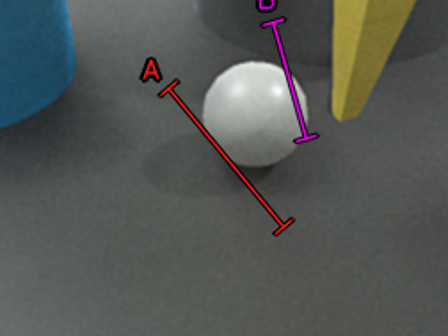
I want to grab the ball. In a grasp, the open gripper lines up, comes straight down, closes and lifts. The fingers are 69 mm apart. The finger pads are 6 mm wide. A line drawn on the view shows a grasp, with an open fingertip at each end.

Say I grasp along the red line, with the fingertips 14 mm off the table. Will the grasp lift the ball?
No.
